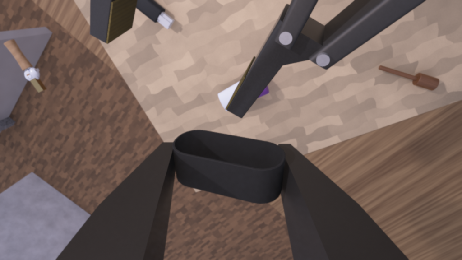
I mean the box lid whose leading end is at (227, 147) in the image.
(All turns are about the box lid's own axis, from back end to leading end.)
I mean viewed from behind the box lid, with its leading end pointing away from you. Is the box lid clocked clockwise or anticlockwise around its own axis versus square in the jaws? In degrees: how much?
22 degrees anticlockwise
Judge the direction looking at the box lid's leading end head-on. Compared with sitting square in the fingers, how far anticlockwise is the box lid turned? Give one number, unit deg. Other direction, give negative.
-22
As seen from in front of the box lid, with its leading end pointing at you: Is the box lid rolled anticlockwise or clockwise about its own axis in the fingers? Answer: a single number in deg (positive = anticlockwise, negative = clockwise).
-22
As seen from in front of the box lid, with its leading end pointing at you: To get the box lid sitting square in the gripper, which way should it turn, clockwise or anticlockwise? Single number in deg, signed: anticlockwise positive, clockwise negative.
22
